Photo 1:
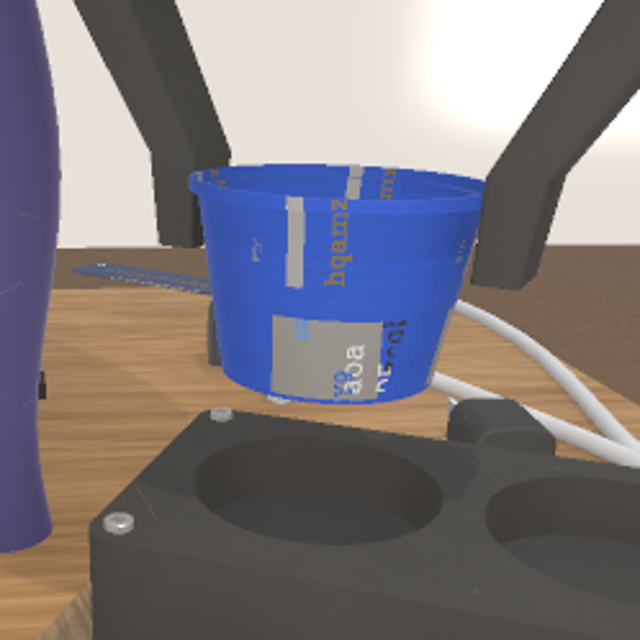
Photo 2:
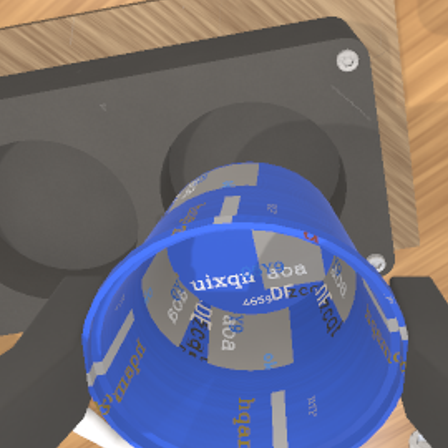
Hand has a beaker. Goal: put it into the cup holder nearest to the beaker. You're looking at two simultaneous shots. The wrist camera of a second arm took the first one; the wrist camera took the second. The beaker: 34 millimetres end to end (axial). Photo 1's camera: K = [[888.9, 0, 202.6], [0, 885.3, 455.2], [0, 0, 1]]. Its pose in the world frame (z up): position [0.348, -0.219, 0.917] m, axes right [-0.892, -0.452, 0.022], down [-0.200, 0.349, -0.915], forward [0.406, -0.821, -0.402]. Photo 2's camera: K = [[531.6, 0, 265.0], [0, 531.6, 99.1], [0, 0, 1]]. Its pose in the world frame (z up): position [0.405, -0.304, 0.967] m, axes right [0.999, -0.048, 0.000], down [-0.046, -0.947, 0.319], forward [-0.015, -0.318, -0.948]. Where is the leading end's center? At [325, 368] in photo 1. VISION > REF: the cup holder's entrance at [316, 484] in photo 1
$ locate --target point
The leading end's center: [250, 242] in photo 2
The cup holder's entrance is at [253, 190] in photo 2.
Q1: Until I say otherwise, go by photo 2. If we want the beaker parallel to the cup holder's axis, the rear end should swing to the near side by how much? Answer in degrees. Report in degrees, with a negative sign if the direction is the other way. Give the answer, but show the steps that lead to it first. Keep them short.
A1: Leading end at [250, 242]
30 mm back along its center line: [246, 346]
If it were straight, that would be at [246, 346]
The difference has a component of 0.0 px to the far side
At about 4.81 px/mm, that's 0.0 / 4.81 = 0.0 mm
Its rear end leans asin(0.0 / 30) = 0° that way
Final answer: 0

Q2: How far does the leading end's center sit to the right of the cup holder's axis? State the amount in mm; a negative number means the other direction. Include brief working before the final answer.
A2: Leading end at [250, 242], cup holder at [253, 190]
Gap along the axis ≈ 24.0 mm
Pushed straight in, it lands at [253, 190]
Its miss has a component of 0.0 px left
Scale that way ≈ 3.81 px/mm
Offset = 0.0 / 3.81 = 0.0 mm
Final answer: 0.0
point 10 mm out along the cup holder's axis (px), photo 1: [320, 437]
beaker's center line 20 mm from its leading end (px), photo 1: [334, 261]
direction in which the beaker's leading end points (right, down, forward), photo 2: [0.00, -0.32, 0.95]
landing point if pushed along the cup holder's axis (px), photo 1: [316, 484]
